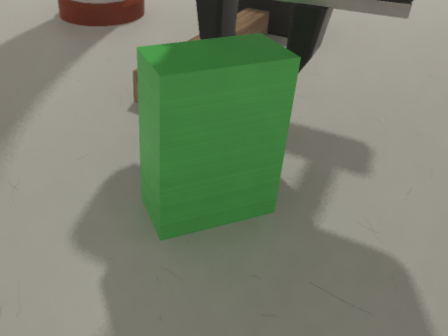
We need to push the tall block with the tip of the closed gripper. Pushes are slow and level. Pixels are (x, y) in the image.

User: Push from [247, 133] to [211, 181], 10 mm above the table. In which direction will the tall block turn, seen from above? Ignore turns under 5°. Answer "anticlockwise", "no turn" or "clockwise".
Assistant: clockwise
